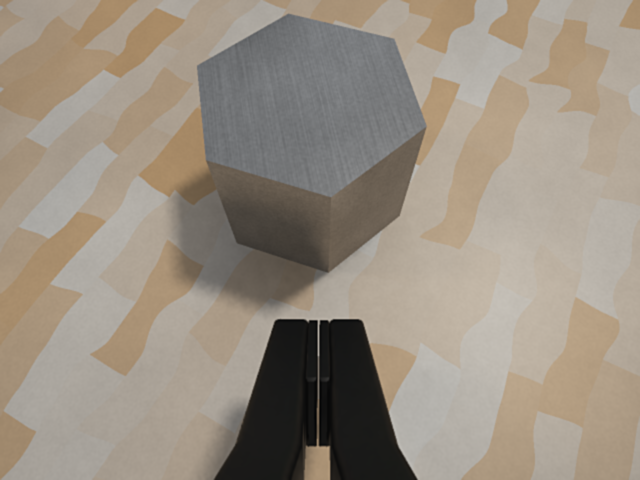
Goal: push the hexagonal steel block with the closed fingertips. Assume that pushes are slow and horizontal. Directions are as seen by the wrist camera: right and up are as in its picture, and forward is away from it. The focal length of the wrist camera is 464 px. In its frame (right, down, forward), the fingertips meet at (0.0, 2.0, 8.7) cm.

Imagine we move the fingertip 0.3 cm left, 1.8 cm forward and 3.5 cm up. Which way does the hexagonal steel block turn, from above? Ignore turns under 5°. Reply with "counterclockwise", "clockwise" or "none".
none
